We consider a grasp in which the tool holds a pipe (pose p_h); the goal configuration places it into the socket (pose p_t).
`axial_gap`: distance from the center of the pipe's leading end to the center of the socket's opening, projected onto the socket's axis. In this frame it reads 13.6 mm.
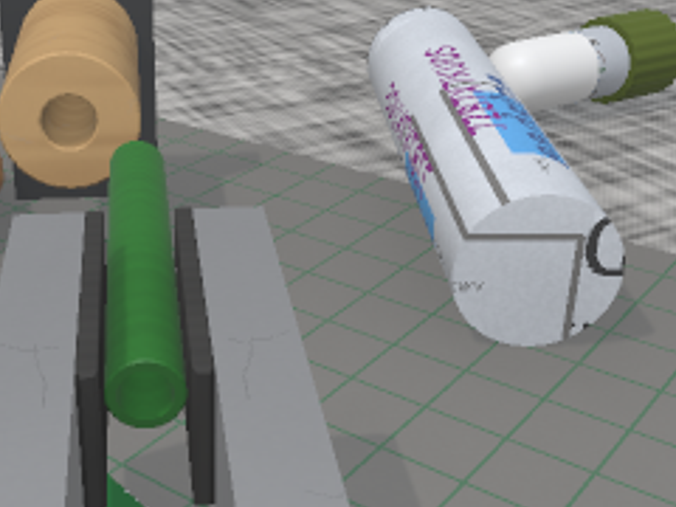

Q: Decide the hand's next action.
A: Move the pipe 10 mm left and 1 mm to the near side. Then push it straight in.
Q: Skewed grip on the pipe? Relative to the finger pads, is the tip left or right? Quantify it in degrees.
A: 0°
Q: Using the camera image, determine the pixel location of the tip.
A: (137, 166)
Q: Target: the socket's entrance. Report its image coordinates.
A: (68, 122)
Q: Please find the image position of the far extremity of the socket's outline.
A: (68, 148)
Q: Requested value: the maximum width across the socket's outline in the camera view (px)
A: 56
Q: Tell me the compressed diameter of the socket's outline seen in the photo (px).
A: 52
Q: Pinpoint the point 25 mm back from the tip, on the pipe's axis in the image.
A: (140, 249)
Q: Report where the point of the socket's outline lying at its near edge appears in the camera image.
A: (69, 96)
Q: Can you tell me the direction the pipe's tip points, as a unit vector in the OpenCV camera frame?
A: [-0.06, -0.45, 0.89]
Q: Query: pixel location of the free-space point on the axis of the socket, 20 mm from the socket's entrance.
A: (62, 175)
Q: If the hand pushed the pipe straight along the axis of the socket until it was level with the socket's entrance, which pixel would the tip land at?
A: (135, 131)
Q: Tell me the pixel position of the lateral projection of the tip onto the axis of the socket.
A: (64, 157)
